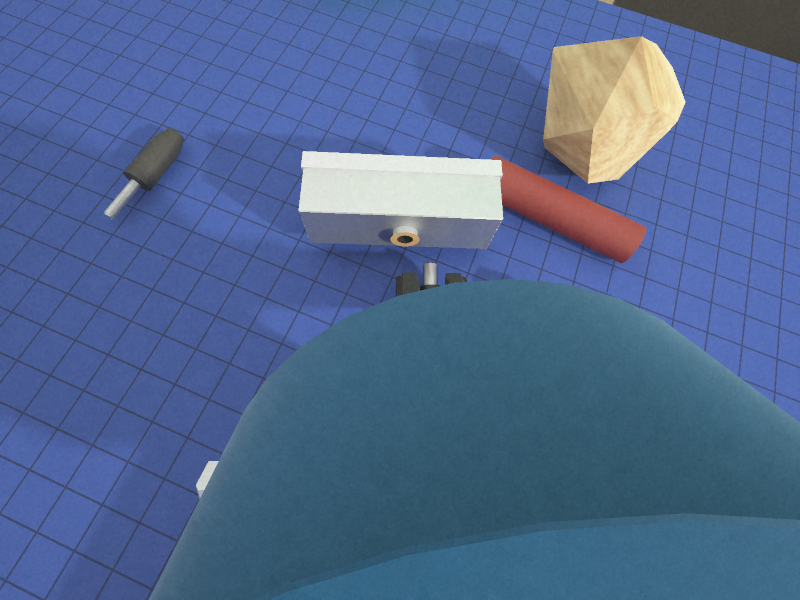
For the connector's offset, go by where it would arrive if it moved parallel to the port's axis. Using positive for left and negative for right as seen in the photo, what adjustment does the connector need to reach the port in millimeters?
+9.3 mm
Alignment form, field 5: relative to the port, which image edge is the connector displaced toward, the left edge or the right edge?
Right edge
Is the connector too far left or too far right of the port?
right
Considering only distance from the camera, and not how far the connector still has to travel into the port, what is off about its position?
It is too far from the camera
